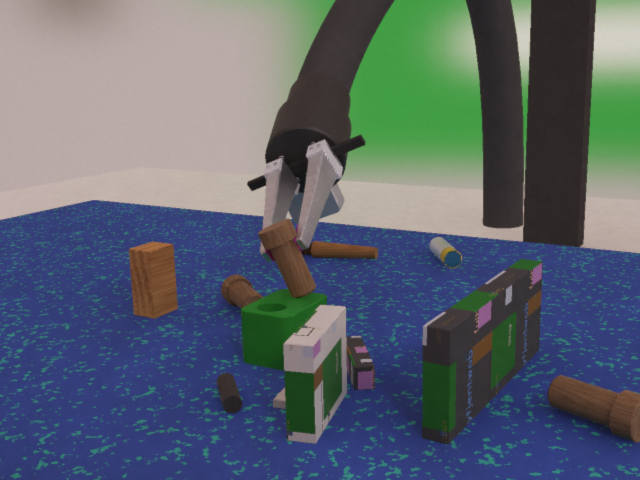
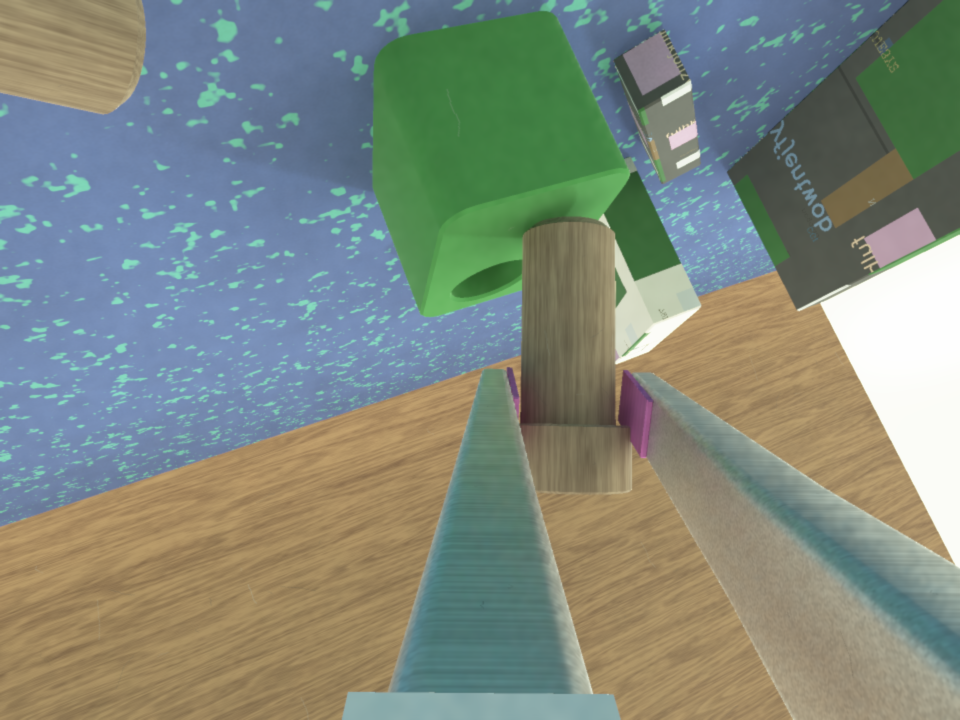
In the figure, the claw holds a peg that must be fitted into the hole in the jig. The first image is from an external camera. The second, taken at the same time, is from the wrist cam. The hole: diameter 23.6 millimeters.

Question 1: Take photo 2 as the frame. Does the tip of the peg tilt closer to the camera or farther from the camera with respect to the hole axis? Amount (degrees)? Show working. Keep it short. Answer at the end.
If it were straight, the peg would be seen about 71° from end-on
It's seen about 71° from end-on
Its tail end leans 71 - 71 = 0°
Answer: 0 degrees

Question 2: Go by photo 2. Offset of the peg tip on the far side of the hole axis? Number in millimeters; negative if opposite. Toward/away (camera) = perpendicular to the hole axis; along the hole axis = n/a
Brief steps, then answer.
Photo 2: tip at (568, 229), hole at (491, 281)
Photo 1: tip at (305, 293), hole at (271, 306)
Let g be the gap along the axis, d the offset away from photo 2's camera, and s the offset to the right in photo 2
s ≈ 23.5 mm
In photo 2 it looks -4.5 mm out along the axis: 0.95 g + 0.3 d - 0.02 s = -4.5
In photo 1 it looks 9.7 mm out along the axis: 0.95 g - 0.3 d - 0.05 s = 9.7
Solving: g = 3.6 mm, d = -24.8 mm
Answer: -24.8

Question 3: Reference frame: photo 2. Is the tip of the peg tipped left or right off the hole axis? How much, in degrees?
23 degrees right

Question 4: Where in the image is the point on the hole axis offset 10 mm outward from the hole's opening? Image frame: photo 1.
(271, 294)

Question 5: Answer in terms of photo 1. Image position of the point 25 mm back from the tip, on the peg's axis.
(292, 265)

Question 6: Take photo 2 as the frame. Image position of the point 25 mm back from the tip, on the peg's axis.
(567, 332)

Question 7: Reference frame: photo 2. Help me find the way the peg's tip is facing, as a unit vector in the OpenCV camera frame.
[0.02, -0.99, 0.11]

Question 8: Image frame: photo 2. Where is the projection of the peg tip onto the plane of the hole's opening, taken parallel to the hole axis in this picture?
(562, 216)

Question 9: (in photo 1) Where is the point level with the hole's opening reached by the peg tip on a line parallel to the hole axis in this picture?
(305, 297)

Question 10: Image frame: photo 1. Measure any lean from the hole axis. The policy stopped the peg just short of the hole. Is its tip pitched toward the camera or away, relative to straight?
Its tip is pitched toward the camera.
